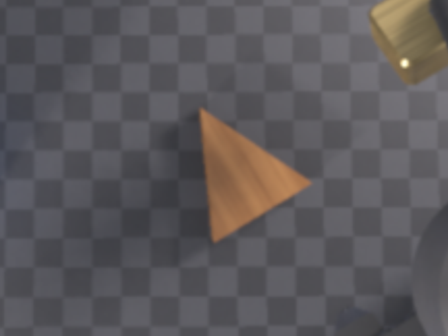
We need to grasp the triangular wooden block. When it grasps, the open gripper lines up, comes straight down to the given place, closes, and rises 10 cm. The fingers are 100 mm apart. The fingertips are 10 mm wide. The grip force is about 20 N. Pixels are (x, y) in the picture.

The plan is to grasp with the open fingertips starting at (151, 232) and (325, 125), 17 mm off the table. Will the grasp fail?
No.
